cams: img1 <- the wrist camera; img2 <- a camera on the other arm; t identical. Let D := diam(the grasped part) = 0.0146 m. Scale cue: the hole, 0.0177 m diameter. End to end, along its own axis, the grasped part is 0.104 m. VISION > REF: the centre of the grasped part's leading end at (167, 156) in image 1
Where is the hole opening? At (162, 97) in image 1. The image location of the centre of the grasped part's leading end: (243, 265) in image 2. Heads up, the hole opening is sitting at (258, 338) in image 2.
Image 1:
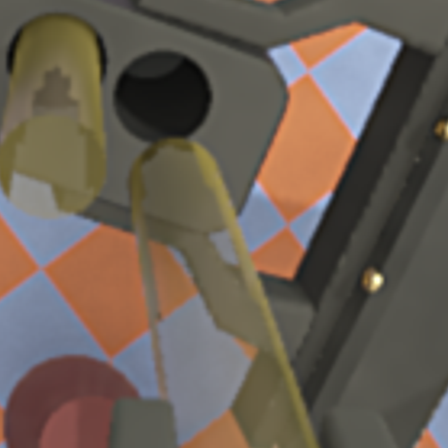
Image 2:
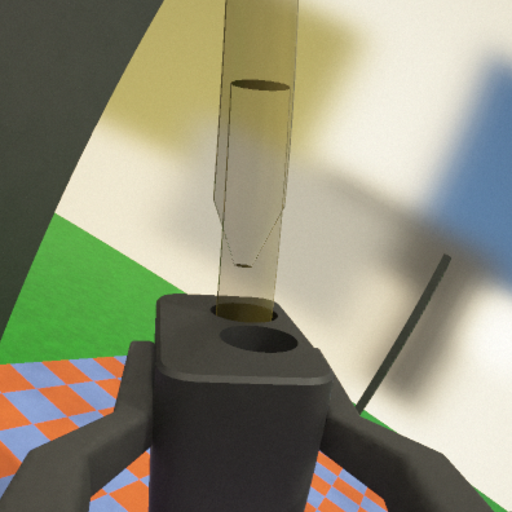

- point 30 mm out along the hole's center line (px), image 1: (175, 150)
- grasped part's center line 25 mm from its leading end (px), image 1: (180, 209)
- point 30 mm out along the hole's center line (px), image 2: (272, 200)
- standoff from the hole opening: 16 mm
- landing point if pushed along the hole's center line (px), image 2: (236, 339)
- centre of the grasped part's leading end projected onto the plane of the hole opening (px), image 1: (161, 128)
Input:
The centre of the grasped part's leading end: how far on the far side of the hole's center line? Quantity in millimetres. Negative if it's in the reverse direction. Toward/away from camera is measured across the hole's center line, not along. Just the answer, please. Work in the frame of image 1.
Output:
5
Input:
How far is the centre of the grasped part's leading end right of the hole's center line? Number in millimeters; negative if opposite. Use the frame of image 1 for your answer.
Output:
-1
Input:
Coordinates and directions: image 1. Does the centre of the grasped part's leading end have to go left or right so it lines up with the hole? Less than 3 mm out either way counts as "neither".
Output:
neither
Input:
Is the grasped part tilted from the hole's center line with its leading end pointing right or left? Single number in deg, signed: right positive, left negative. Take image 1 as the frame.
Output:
-1
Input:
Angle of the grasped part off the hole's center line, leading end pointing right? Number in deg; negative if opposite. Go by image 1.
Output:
-1
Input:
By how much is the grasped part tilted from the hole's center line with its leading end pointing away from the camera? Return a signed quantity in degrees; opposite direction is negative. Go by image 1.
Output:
0
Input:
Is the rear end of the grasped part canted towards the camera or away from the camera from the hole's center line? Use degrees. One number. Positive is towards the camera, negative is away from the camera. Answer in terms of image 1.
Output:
0
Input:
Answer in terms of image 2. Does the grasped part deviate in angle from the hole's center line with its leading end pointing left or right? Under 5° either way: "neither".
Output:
neither
